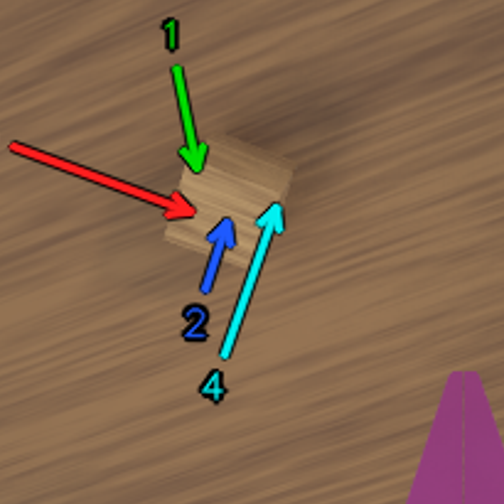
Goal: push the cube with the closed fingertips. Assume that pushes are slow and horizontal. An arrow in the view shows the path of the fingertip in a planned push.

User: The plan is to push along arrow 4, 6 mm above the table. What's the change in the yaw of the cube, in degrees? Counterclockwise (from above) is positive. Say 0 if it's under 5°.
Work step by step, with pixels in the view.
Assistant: The push goes from [224, 355] to [276, 208].
In the view, it goes mostly up.
The center of mass is at [233, 199]. Projected to the push's height, it's at [238, 192].
The push's line passes right of the center of mass.
Pushing up, right of the center of mass, turns it counterclockwise.
Answer: 38
